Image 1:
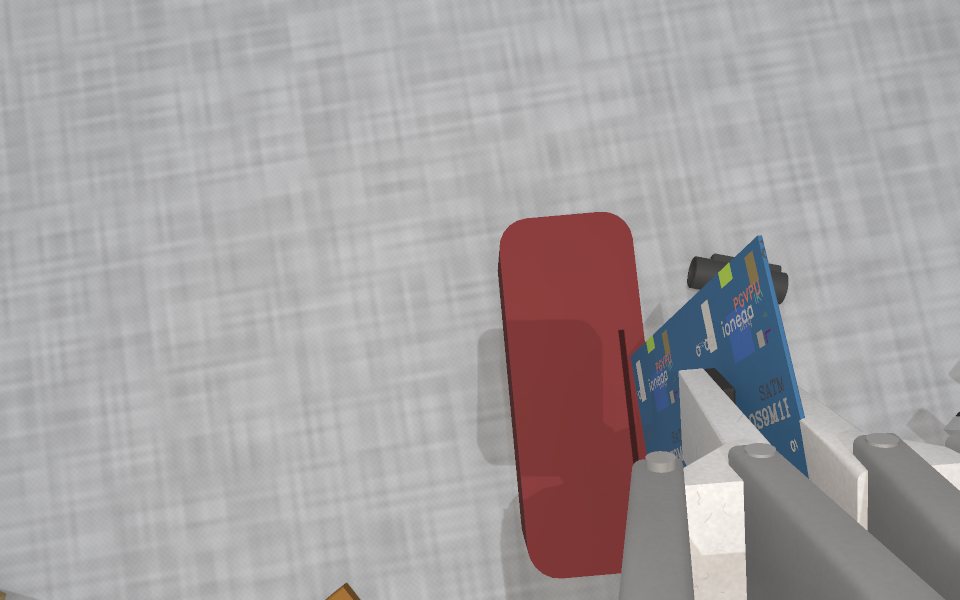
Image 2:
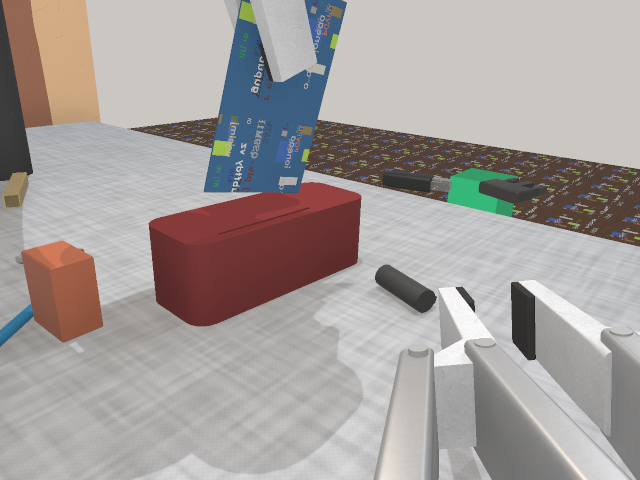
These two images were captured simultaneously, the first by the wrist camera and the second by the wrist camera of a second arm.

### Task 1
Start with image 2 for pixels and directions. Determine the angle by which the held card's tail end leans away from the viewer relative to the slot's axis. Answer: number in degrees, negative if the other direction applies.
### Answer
2
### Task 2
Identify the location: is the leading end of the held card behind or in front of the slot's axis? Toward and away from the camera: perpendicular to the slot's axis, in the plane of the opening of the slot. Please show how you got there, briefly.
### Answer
Tip at x=255, y=192, slot at x=267, y=219
Gap along the axis ≈ 14.7 mm
Pushed straight in, it lands at x=255, y=223
Its miss has a component of 4.1 px toward the viewer
Scale that way ≈ 0.74 px/mm
Offset = 4.1 / 0.74 = 5.5 mm
So: in front
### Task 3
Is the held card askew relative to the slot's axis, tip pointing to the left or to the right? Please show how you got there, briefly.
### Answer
Tip at x=255, y=192
30 mm back along its center line: x=270, y=125
If it were straight, that would be at x=253, y=123
The difference has a component of 16.6 px to the right
At about 2.4 px/mm, that's 16.6 / 2.4 = 6.9 mm
Its tail end leans asin(6.9 / 30) = 13° that way, so its tip points to the left
So: left
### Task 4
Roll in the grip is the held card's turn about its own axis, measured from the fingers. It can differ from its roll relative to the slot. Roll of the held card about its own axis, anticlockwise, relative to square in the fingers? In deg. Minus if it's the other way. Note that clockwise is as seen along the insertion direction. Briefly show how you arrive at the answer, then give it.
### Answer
Across its tip, its midline runs from x=206, y=192 to x=296, y=192
Square in the fingers, that would run from x=206, y=191 to x=296, y=193
So it's rolled about 1° anticlockwise
So: 1
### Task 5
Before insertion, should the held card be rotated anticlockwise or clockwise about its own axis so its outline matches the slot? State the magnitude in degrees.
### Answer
0°
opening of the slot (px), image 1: x=631, y=419
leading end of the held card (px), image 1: x=647, y=448
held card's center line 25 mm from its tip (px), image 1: x=677, y=432
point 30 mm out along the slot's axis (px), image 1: x=652, y=421
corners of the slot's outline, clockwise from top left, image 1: x=618, y=332, x=624, y=332, x=644, y=509, x=638, y=510
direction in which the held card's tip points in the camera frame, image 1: [-0.10, 0.33, 0.94]
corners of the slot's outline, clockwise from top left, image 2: x=218, y=232, x=307, y=207, x=310, y=208, x=221, y=233
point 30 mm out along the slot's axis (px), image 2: x=267, y=155
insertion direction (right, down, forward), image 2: [-0.03, 0.93, 0.37]
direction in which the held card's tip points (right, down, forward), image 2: [-0.25, 0.92, 0.30]
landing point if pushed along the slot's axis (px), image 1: x=637, y=445
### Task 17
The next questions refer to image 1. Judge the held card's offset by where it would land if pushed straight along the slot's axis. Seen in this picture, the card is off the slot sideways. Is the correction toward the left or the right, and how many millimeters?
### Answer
Toward the left, 1.5 mm
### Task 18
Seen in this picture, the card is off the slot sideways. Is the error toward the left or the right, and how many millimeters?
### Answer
Toward the right, 1.5 mm
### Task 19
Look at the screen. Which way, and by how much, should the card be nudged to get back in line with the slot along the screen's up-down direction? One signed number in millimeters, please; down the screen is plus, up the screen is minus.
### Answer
-7.7 mm
